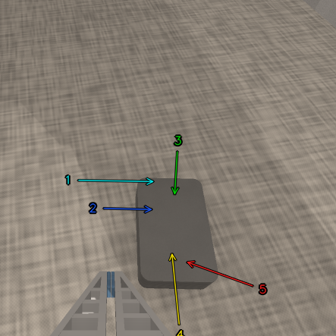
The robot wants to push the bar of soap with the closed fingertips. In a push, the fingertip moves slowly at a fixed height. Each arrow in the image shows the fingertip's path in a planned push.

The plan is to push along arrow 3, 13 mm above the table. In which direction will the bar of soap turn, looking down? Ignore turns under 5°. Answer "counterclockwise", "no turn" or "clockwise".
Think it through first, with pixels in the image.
The push goes from (177, 151) to (174, 193).
In the image, it goes mostly down.
The center of mass is at (171, 230).
The push's line passes through the center of mass.
Pushing down, through the center of mass, slides it with almost no turn.
Answer: no turn
